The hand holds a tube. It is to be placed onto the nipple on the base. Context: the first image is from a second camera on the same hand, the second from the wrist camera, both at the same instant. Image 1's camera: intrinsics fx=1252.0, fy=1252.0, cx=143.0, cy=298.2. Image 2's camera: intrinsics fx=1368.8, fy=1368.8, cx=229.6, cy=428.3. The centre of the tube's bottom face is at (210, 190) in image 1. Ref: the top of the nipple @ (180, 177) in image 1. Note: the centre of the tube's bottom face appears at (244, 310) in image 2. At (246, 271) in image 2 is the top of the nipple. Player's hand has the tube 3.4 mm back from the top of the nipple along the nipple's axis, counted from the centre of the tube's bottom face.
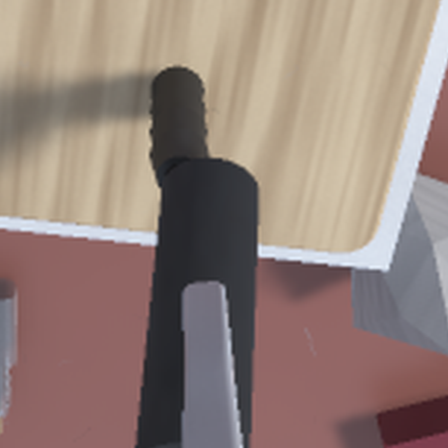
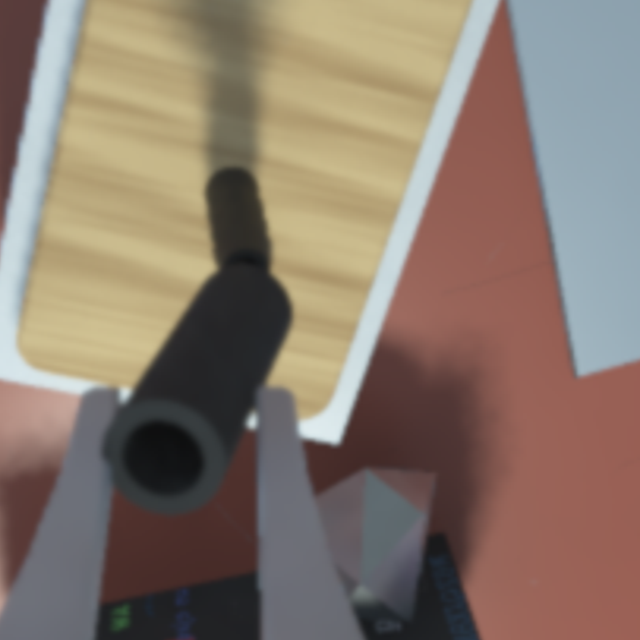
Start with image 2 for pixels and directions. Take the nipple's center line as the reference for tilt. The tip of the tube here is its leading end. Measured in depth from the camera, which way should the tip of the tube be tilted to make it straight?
Toward the camera

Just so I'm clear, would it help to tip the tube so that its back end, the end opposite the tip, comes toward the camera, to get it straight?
No

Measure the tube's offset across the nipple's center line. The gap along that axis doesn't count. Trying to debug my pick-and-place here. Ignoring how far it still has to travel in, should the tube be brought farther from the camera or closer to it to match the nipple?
Closer

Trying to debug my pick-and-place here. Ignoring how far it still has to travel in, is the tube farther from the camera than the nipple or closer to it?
Farther
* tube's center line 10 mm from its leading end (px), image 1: (206, 249)
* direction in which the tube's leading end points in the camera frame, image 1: [0.08, -0.78, 0.62]
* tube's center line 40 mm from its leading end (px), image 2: (167, 449)
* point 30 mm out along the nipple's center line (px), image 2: (268, 392)
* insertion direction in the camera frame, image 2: [-0.07, -0.53, 0.85]
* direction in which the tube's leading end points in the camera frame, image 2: [0.20, -0.42, 0.89]
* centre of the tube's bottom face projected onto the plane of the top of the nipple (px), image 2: (242, 298)
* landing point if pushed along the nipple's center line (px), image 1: (209, 177)
